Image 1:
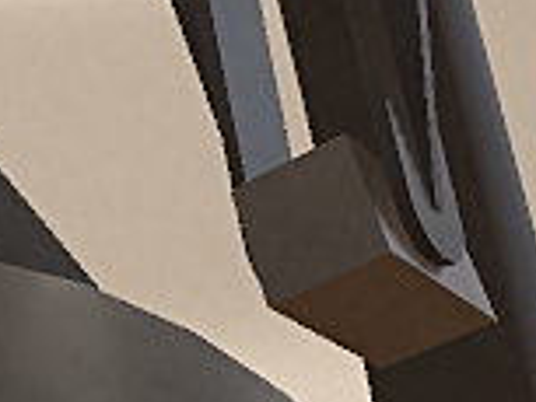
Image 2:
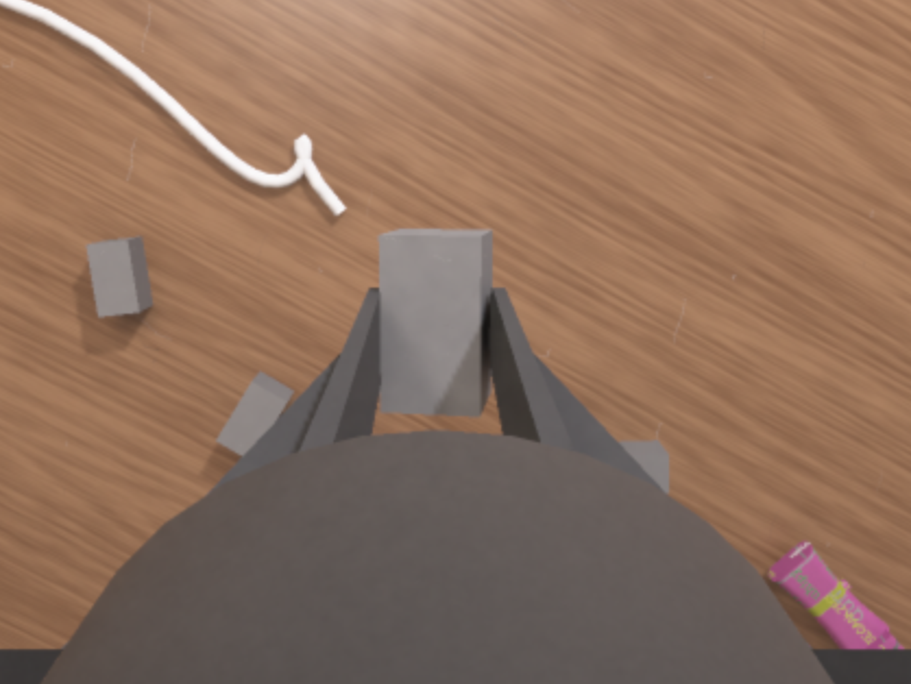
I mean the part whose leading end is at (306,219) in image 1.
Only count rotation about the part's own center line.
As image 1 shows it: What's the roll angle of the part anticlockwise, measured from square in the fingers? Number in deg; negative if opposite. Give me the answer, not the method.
+10

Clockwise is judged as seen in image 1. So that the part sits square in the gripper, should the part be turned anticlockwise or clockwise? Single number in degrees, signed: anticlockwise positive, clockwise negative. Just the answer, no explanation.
-10

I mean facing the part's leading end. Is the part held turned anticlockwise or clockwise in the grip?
Anticlockwise

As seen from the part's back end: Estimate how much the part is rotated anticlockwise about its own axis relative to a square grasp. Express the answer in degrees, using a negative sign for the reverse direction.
-10
